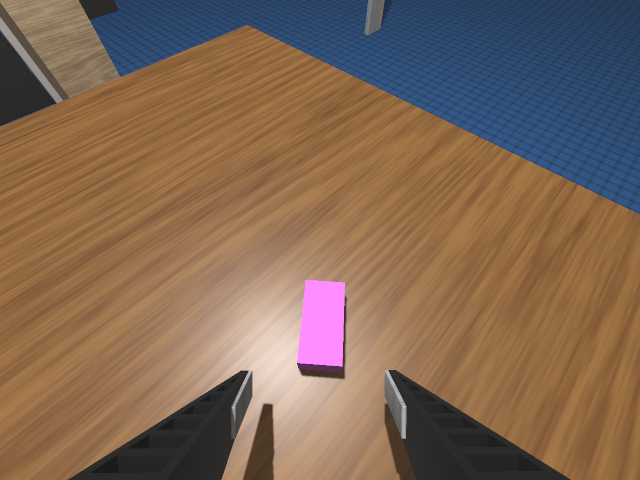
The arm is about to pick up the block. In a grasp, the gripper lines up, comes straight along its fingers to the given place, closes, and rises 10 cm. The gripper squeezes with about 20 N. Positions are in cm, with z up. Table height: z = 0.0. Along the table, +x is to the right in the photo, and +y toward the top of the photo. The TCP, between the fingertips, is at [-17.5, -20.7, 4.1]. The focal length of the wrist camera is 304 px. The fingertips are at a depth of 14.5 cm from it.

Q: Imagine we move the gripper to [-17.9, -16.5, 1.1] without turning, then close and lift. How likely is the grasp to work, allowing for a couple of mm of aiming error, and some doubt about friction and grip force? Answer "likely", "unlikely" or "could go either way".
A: likely

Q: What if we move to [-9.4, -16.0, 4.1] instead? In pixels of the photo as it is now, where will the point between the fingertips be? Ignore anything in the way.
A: [462, 291]

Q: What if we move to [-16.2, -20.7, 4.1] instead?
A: [344, 383]
